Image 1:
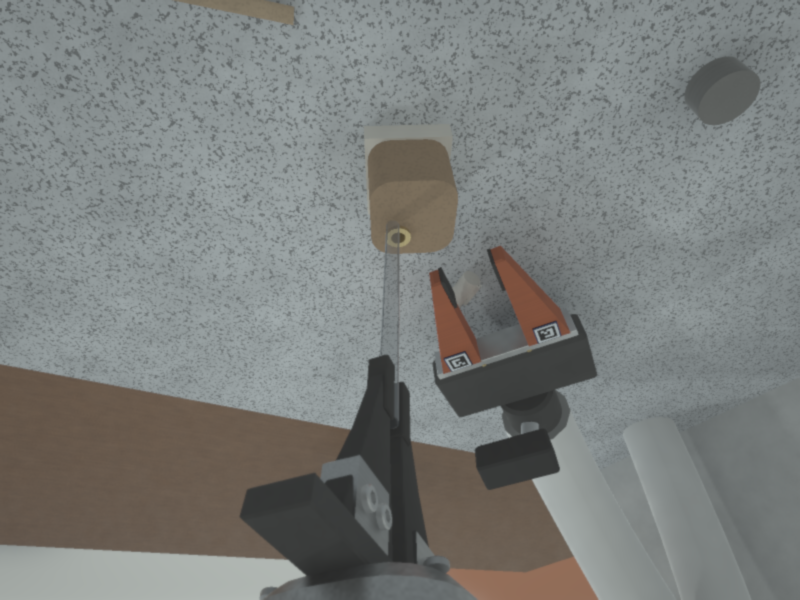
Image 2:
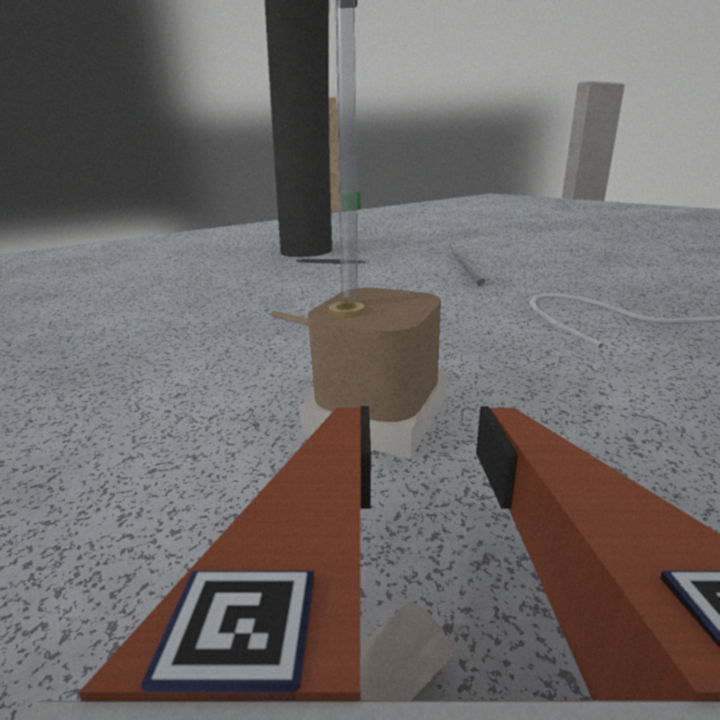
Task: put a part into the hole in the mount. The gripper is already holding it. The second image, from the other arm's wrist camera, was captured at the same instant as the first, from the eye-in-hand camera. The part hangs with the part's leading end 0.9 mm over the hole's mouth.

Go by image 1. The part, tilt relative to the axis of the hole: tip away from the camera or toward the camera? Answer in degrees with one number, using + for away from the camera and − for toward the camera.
13

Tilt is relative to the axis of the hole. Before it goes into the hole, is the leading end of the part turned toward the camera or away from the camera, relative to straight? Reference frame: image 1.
away

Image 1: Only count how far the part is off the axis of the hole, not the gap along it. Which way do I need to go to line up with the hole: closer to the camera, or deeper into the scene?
Deeper into the scene.

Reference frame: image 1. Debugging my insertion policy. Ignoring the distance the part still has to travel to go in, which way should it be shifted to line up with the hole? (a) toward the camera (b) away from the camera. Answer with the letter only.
b

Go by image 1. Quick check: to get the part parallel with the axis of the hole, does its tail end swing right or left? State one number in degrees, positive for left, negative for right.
-3

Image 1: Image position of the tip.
[392, 226]

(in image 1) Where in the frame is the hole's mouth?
[398, 238]

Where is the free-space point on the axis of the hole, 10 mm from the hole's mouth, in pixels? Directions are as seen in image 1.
[399, 251]

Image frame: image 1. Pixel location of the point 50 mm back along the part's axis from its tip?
[391, 282]

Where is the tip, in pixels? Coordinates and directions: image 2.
[349, 296]

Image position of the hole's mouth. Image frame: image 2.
[346, 306]

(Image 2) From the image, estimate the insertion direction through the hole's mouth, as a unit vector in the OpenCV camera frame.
[0.04, 0.91, 0.42]

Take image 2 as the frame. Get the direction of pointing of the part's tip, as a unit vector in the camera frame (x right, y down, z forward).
[0.01, 0.98, 0.20]

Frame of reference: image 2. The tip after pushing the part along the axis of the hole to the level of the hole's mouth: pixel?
[349, 298]

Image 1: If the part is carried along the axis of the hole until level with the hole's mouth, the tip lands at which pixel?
[392, 225]

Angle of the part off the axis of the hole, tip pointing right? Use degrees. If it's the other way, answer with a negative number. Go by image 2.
-2

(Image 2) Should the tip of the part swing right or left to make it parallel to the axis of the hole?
Right
